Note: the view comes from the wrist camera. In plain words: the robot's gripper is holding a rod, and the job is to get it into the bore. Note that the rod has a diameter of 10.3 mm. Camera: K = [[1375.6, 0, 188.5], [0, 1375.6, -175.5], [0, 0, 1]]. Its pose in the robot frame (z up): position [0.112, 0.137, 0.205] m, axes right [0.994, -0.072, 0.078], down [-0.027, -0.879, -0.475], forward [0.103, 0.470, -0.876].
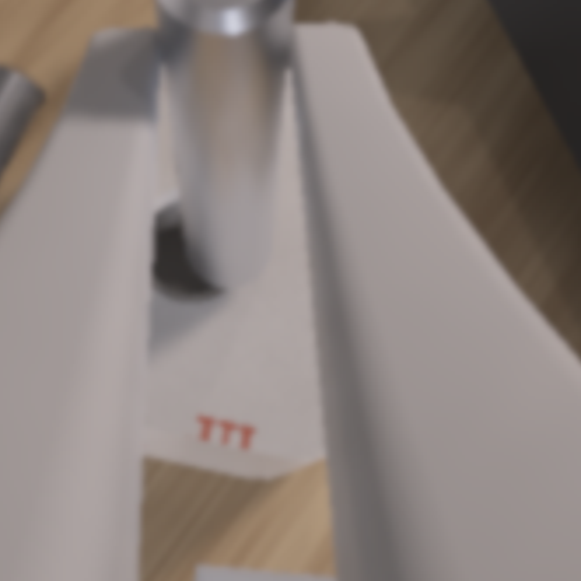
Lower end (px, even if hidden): [229, 245]
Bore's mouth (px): [190, 244]
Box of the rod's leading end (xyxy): [195, 212, 262, 280]
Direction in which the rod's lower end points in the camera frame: [0.03, 0.51, 0.86]
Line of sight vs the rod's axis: 14°

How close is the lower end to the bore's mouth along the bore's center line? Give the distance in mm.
Can't tell exactly when looking along the axis: about 0 to 7 mm. A look from the side would help.
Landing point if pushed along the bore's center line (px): [227, 249]
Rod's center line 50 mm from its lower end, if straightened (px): [289, 126]

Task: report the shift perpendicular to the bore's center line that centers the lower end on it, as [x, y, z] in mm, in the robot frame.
[-4.4, 0.9, 0.0]

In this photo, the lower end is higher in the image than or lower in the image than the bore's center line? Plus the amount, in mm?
Lower, 1 mm

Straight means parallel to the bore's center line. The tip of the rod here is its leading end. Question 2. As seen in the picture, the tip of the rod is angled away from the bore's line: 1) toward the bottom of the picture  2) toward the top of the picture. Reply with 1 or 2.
1

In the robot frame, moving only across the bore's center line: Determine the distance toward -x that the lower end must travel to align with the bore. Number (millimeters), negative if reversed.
+4

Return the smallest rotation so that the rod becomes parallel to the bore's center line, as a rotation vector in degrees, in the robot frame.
[3, 6, 0]

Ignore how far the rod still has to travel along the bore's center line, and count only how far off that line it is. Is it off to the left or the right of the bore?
right

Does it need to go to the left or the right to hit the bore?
left

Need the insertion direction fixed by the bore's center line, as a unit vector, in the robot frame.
[0.00, 0.00, -1.00]

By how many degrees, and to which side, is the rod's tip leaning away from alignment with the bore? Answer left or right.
6 degrees, right
